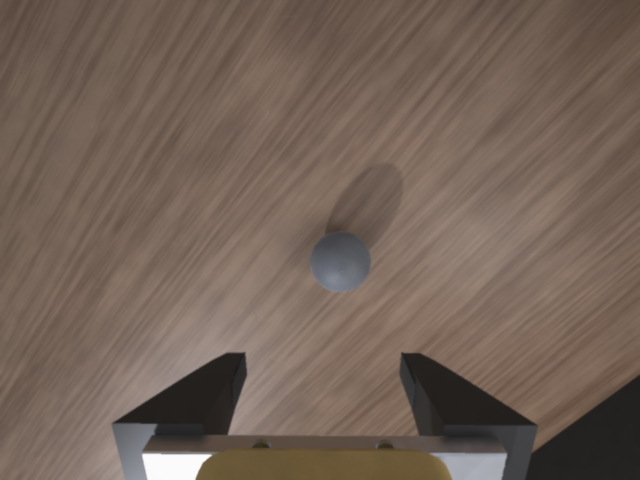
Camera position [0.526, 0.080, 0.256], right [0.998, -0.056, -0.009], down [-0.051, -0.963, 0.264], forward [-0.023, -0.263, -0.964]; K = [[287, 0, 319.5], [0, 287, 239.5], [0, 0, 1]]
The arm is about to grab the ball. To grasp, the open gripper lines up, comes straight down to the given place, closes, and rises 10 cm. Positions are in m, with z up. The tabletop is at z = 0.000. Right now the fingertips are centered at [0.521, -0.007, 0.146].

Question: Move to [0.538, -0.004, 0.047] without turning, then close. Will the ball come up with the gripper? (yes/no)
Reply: no

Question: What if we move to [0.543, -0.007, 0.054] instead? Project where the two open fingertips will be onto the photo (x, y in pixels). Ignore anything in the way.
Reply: [306, 279] and [397, 279]

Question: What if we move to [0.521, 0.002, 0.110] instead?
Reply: [260, 306] and [383, 306]
